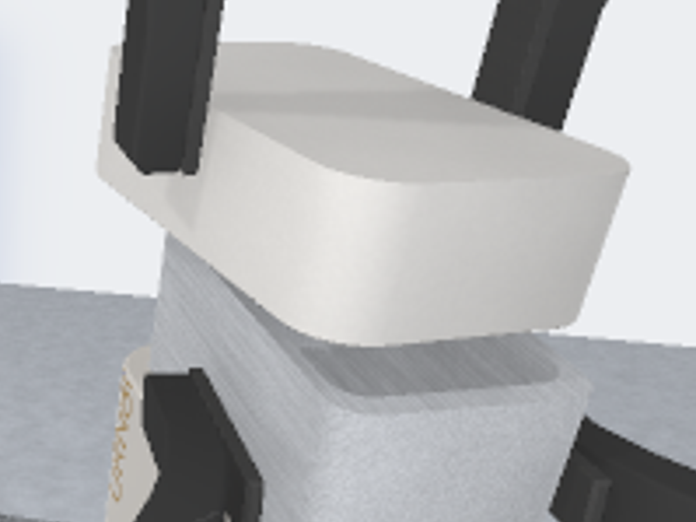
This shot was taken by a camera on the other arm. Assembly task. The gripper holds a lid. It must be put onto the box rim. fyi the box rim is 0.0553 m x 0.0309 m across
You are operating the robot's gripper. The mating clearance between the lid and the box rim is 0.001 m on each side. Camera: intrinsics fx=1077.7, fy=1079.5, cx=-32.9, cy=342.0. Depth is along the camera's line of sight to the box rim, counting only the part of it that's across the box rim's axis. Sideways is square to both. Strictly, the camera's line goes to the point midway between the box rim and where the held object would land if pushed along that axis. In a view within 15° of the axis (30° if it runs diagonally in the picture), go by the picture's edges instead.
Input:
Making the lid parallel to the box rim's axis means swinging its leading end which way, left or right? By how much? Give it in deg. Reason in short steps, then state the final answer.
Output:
Leading end at [304, 232]
10 mm back along its center line: [321, 155]
If it were straight, that would be at [319, 157]
The difference has a component of 1.6 px right
At about 8.48 px/mm, that's 1.6 / 8.48 = 0.2 mm
Its tail end leans asin(0.2 / 10) = 1° that way, so its leading end points left
So: 1 degree right
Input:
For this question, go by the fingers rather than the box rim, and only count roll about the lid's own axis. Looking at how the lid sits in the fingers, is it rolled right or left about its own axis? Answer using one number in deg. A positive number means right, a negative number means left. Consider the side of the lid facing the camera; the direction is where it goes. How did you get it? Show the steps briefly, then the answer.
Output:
Across its leading end, its midline runs from [175, 240] to [423, 224]
Square in the fingers, that would run from [168, 233] to [434, 230]
So it's rolled about 7° right
So: 7
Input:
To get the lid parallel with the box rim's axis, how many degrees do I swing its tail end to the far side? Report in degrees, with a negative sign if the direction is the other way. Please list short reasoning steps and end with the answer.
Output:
If it were straight, the lid would be seen about 68° from end-on
It's seen about 71° from end-on
Its tail end leans 71 - 68 = 3° to the far side, so its leading end points to the near side
So: -3
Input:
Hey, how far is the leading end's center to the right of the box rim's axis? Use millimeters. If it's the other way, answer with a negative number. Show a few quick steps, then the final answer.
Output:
Leading end at [304, 232], box rim at [350, 286]
Gap along the axis ≈ 4.7 mm
Pushed straight on, it lands at [298, 265]
Its miss has a component of 55.8 px left
Scale that way ≈ 8.25 px/mm
Offset = 55.8 / 8.25 = 6.8 mm
So: -6.8
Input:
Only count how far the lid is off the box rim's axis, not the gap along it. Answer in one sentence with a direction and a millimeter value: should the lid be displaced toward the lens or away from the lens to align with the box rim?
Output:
It should be displaced 3.8 mm toward the lens.
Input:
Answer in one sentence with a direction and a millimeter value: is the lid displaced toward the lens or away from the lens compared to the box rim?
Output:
It is displaced 3.8 mm away from the lens.
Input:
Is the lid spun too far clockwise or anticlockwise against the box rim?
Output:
anticlockwise
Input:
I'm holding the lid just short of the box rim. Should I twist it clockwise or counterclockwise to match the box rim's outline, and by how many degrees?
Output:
Clockwise, 7 degrees.
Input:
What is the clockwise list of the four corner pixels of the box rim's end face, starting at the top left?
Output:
[158, 207], [356, 197], [613, 395], [342, 419]
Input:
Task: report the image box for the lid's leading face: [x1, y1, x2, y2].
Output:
[78, 154, 608, 355]
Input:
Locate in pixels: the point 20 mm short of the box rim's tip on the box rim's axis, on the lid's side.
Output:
[385, 131]
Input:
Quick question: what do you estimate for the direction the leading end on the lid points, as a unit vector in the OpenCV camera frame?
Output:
[-0.06, 0.89, 0.45]
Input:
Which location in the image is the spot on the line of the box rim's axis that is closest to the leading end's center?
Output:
[358, 252]
